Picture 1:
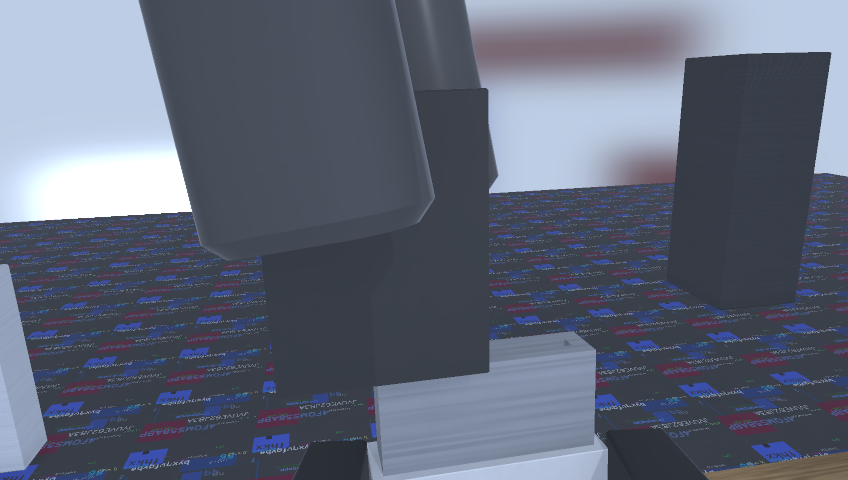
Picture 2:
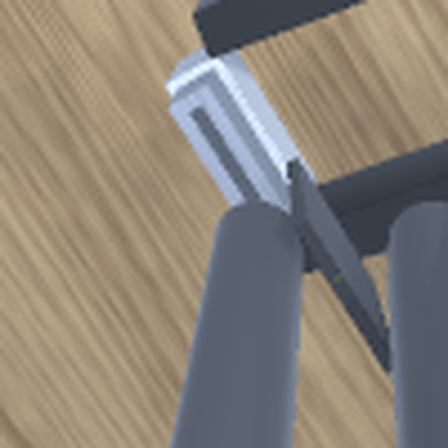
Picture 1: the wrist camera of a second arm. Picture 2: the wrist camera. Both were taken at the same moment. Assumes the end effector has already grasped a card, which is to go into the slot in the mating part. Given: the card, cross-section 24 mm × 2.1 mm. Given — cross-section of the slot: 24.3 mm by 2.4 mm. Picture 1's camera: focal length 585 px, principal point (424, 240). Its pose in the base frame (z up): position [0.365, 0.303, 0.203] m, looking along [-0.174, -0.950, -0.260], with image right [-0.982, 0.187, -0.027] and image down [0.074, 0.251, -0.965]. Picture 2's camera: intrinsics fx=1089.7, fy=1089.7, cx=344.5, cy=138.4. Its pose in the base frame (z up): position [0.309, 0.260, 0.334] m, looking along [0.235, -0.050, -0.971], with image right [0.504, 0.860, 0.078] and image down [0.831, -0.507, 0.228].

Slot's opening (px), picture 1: (482, 352)
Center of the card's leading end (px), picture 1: (385, 381)
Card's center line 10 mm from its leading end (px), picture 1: (380, 299)
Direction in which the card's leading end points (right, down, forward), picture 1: [0.03, 0.96, 0.26]
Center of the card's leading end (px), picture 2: (330, 222)
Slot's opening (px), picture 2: (237, 173)
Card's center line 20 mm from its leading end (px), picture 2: (340, 266)
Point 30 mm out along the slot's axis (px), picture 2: (223, 240)
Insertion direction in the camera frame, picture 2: [-0.04, -0.26, 0.97]
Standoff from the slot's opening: 2 mm
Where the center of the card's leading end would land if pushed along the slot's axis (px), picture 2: (330, 219)
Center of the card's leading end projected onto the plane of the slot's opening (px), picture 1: (386, 395)

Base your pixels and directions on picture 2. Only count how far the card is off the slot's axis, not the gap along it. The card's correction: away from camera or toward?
Toward the camera.

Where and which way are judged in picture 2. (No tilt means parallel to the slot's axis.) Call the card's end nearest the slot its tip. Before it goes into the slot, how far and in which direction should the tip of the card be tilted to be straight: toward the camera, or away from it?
2° toward the camera

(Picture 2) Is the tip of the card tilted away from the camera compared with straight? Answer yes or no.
yes

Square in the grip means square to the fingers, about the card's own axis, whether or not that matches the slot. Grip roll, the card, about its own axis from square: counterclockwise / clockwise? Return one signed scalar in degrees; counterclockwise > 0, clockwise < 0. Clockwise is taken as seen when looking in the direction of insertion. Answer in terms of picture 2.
30

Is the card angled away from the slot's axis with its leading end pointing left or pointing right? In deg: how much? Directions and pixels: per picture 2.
3° left

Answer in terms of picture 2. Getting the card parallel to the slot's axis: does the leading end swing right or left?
Right

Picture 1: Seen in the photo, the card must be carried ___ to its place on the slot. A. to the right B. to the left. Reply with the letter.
A

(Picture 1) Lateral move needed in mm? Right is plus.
12 mm

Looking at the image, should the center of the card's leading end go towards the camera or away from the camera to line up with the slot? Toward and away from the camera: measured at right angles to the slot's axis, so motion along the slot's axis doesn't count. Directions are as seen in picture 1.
Away
